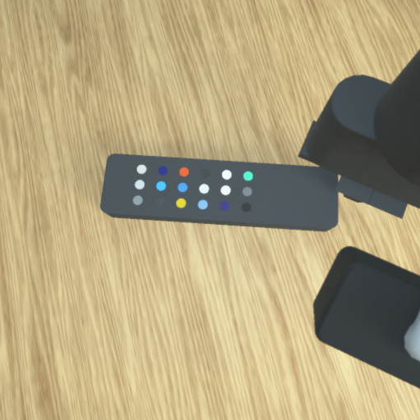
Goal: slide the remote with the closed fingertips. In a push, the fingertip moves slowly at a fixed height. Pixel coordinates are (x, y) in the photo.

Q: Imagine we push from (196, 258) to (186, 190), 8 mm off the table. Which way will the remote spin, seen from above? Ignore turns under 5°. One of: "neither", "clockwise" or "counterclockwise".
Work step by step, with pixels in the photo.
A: In the photo, it goes mostly up.
The center of mass is at (220, 192).
The push's line passes left of the center of mass.
Pushing up, left of the center of mass, turns it clockwise.
Answer: clockwise
